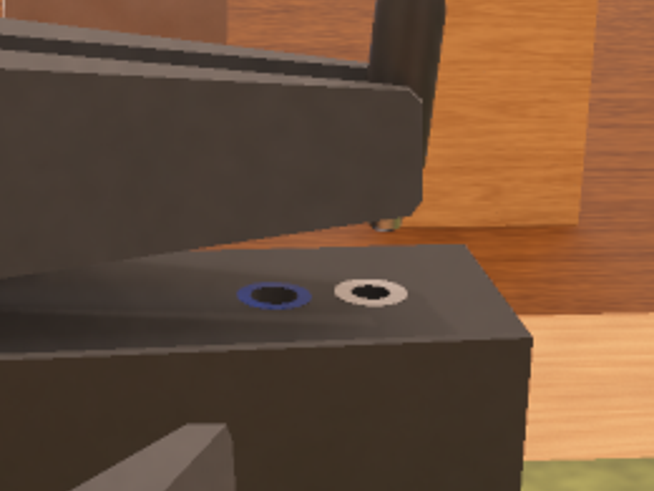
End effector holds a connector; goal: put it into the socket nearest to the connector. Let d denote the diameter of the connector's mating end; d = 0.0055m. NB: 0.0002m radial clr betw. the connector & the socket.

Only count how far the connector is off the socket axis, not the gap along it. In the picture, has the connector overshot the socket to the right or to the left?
It has overshot to the right.

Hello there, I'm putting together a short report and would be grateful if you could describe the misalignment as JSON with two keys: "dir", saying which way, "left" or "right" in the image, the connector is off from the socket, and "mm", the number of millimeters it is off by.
{"dir": "right", "mm": 1.4}

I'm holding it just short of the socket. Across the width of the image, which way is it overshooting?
To the right.

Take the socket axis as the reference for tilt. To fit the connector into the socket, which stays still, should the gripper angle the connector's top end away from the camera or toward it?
Angle the top end 4.9 degrees away from the camera.

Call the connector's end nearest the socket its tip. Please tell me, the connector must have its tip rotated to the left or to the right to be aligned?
To the right.

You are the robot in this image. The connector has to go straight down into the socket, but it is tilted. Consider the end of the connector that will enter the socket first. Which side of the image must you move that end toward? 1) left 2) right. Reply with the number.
2

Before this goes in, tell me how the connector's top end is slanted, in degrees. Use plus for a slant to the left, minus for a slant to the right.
-4.0°
